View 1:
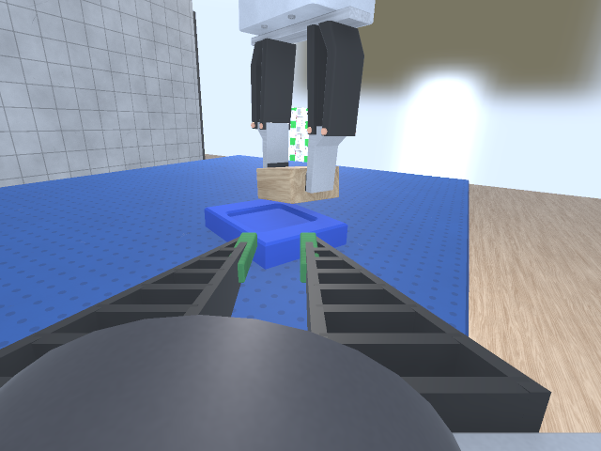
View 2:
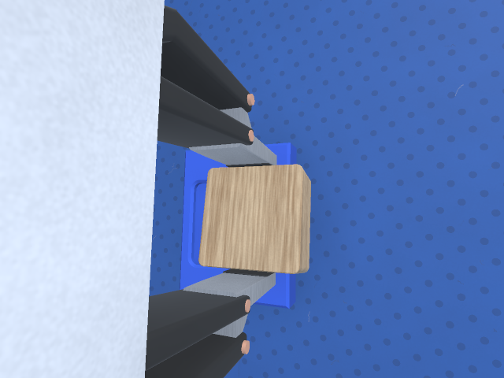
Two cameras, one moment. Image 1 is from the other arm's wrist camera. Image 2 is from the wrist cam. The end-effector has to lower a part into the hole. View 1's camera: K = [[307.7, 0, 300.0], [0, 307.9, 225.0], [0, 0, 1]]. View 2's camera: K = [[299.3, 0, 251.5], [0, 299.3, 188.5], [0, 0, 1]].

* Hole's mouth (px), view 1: (270, 215)
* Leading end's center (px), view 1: (298, 197)
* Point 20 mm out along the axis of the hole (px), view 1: (271, 192)
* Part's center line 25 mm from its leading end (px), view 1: (297, 169)
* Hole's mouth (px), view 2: (227, 224)
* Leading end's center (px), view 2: (264, 222)
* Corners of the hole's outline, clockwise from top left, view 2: (192, 182), (269, 180), (267, 271), (189, 264)
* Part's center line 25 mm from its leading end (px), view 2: (250, 216)
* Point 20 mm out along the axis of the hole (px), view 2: (212, 224)
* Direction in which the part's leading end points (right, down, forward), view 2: [0.34, 0.24, 0.91]
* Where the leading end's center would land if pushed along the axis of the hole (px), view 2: (270, 222)
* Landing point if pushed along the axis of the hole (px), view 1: (297, 209)
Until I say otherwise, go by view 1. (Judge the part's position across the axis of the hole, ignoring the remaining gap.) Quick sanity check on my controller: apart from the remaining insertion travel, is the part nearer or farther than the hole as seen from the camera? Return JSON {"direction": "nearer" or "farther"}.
{"direction": "farther"}
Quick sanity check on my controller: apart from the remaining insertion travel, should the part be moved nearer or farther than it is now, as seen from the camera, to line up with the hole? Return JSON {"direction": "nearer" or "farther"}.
{"direction": "nearer"}
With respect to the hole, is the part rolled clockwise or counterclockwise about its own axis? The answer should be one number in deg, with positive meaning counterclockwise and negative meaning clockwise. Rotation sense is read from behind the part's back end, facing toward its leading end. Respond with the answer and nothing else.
0
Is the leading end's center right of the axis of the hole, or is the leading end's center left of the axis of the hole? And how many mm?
Right, 23.0 mm
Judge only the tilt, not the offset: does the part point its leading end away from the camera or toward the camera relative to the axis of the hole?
Toward
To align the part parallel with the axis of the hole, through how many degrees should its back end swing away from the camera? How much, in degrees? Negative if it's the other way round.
-7
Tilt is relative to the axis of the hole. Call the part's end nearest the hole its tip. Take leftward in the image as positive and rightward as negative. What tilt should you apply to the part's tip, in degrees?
3°
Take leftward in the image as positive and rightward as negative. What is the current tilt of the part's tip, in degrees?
-3°
